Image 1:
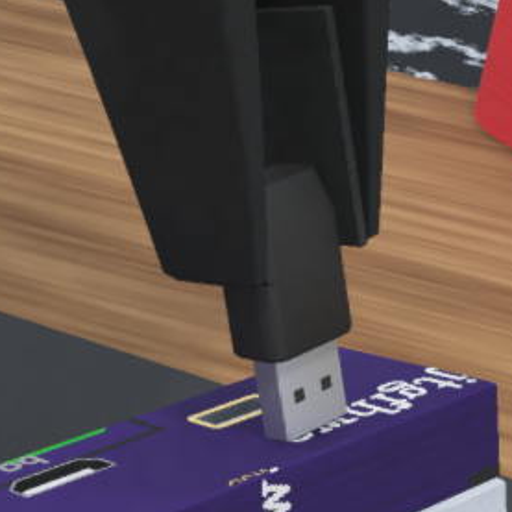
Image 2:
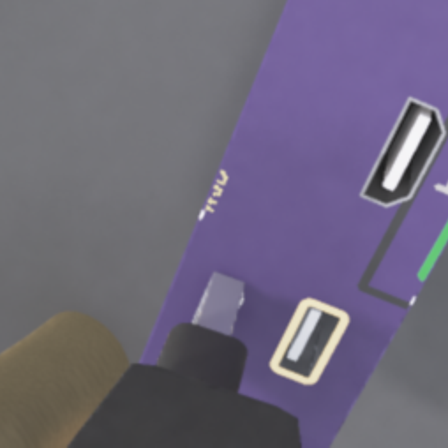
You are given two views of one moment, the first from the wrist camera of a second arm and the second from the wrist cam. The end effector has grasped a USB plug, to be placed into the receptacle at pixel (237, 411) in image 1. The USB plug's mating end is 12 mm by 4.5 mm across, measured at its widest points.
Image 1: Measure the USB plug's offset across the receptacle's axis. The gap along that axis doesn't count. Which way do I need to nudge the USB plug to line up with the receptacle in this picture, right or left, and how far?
Left, 10 mm
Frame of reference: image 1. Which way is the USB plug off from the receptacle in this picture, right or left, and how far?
Right, 10 mm
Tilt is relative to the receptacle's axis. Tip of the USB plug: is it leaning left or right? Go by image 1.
Right.
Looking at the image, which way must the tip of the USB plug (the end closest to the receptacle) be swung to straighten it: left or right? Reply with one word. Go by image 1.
left
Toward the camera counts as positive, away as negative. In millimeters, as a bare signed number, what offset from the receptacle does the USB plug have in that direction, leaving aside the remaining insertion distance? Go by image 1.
9
